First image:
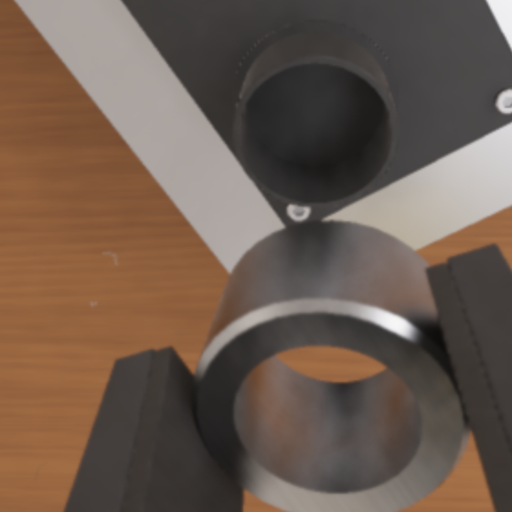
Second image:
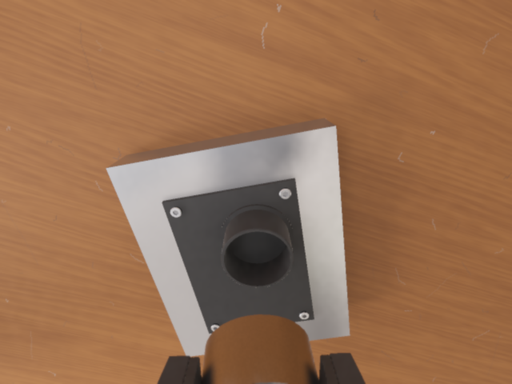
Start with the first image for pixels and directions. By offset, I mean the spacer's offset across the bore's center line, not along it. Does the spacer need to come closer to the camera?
Yes.
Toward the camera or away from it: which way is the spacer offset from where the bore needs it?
Away
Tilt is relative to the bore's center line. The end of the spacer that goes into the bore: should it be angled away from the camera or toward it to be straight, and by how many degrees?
Toward the camera, 3°
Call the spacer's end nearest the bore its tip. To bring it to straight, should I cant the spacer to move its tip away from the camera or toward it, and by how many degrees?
Tip toward the camera, 3°
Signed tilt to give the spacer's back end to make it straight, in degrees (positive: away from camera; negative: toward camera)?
+3°
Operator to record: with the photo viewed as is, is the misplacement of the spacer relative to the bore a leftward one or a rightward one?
Rightward
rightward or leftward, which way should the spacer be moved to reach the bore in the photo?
leftward
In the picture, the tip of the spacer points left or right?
right
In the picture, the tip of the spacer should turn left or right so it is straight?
left
